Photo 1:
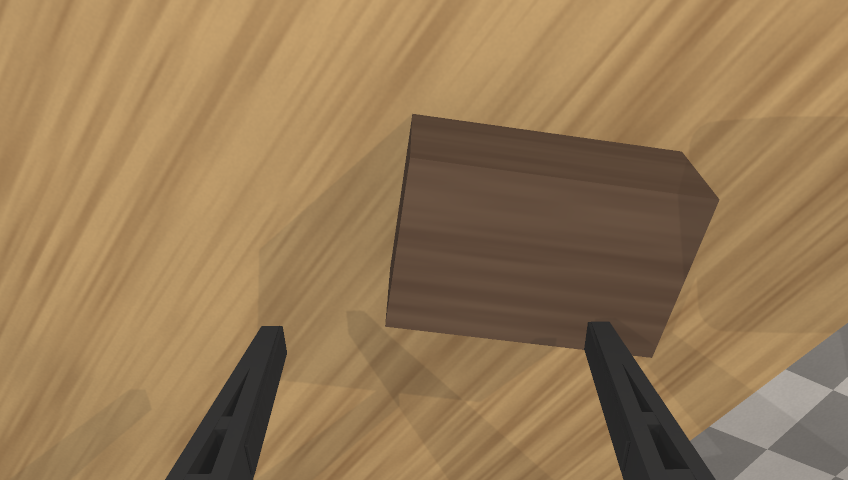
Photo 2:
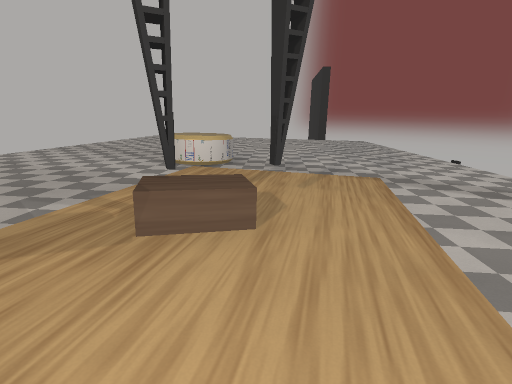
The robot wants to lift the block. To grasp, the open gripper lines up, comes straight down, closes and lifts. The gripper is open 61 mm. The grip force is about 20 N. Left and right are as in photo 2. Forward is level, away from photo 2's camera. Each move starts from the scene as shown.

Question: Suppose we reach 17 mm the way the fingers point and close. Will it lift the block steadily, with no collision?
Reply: No.

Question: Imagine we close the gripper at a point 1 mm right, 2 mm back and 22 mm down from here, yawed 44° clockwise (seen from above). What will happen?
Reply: It slips out as the fingers close.
